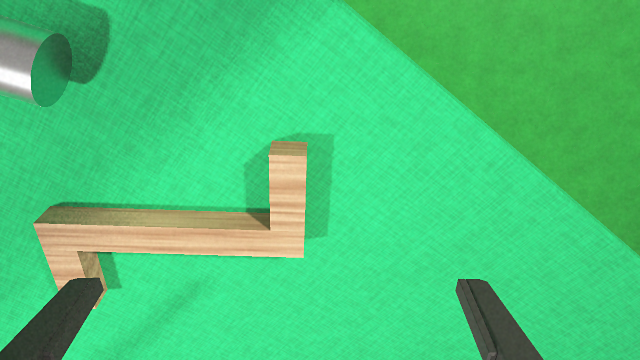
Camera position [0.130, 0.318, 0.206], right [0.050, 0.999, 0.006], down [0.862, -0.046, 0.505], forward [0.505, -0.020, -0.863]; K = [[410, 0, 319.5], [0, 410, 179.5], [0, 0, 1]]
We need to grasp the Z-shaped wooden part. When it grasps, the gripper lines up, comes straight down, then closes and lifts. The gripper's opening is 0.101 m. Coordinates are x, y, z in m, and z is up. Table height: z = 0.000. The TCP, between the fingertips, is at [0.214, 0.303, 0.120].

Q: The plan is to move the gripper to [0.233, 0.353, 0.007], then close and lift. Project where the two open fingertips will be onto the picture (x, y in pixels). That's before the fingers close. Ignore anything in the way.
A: [297, 154] and [482, 155]

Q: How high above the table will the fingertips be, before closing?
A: 0.007 m

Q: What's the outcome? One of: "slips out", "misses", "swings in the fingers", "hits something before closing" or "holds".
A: hits something before closing
